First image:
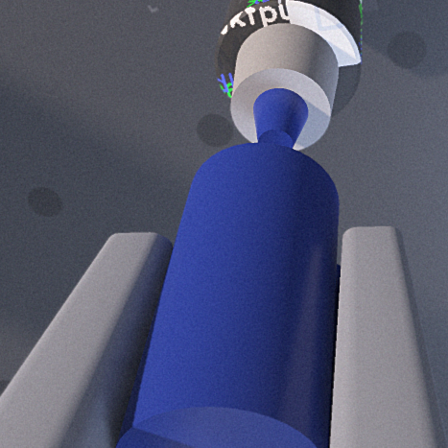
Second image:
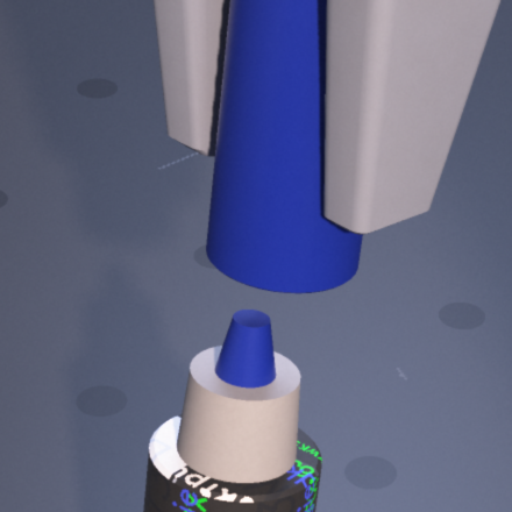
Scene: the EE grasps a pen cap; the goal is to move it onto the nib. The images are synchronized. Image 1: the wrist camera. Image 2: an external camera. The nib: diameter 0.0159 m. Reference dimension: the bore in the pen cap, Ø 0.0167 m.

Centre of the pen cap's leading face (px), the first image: (265, 201)
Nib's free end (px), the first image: (275, 144)
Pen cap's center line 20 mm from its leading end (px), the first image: (246, 318)
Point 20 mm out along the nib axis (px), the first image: (259, 245)
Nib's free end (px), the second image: (251, 318)
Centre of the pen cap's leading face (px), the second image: (282, 258)
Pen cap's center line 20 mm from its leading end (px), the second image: (299, 110)
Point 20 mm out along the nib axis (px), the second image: (268, 174)
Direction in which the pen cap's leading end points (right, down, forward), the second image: [-0.14, 0.85, 0.51]
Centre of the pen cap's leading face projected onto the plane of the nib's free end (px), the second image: (275, 314)
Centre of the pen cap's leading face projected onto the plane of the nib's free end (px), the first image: (271, 164)
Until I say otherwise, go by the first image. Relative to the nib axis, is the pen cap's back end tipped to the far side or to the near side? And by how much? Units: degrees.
0.1° to the near side
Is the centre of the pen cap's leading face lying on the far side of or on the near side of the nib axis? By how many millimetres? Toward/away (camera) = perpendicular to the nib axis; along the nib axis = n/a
3 mm to the far side
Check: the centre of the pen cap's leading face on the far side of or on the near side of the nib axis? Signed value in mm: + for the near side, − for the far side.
-3
